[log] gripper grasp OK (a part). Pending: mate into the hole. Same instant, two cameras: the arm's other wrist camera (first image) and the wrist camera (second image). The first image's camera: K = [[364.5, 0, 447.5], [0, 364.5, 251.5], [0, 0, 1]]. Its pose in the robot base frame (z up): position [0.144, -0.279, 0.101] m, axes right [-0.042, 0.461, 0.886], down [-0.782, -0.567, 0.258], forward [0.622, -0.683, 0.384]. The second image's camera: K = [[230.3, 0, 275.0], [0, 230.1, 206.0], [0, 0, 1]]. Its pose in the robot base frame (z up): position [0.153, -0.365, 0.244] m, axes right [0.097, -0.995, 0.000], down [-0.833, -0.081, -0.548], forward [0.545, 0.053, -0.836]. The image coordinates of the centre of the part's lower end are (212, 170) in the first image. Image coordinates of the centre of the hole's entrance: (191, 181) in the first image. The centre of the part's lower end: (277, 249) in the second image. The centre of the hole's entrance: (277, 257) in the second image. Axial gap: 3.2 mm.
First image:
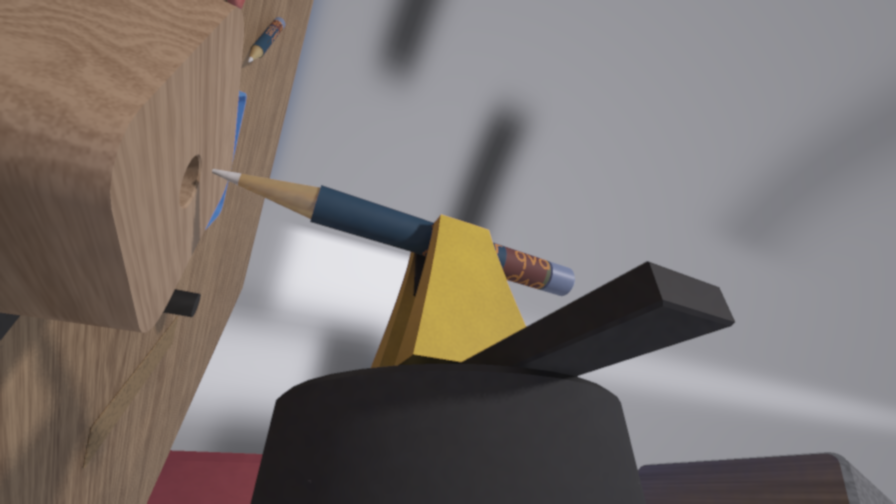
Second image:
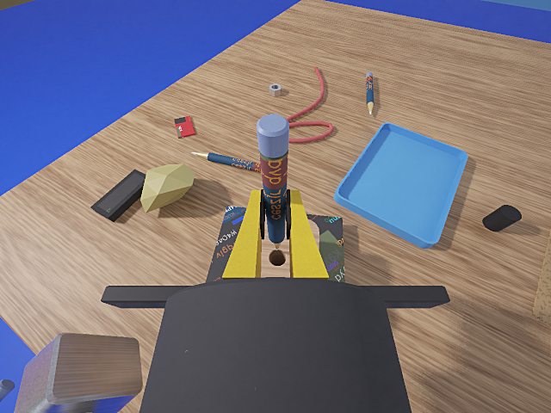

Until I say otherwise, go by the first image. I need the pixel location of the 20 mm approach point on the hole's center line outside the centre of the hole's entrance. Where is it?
(276, 206)
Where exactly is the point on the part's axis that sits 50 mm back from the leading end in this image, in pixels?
(394, 228)
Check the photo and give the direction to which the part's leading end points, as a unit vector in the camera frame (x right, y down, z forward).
[-0.89, -0.28, -0.35]
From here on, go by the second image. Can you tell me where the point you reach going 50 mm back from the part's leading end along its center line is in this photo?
(276, 219)
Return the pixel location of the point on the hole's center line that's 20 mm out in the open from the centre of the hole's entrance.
(277, 247)
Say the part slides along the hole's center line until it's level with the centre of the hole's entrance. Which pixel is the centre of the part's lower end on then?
(277, 251)
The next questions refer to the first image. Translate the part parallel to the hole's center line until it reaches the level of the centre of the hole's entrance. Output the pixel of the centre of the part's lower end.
(198, 166)
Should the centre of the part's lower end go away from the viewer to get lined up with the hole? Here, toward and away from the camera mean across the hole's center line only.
no
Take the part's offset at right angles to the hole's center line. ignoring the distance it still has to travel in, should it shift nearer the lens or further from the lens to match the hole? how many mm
nearer the lens, 2.6 mm
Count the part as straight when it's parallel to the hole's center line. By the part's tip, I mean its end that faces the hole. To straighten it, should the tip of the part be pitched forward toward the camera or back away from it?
The tip should be pitched forward toward the camera.
